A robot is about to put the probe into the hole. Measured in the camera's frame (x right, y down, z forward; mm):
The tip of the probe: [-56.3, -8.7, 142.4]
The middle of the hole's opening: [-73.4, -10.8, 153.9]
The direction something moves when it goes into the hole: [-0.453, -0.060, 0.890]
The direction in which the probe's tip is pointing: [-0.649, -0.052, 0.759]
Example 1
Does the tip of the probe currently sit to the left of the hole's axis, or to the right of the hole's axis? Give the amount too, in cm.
right, 1.0 cm
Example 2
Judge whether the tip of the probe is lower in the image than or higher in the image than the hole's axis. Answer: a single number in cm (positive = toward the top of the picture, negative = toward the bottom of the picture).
-0.1
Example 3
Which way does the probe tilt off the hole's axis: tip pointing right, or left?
left
